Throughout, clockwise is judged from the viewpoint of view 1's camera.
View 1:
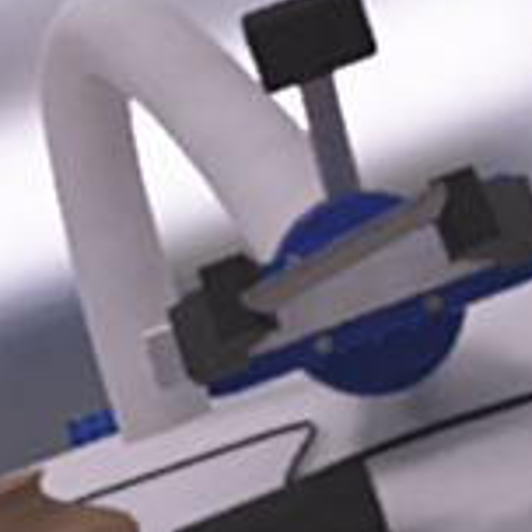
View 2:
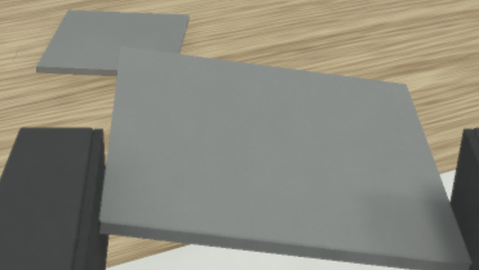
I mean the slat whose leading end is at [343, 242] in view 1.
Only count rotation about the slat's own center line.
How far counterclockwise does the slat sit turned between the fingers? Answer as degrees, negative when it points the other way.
9
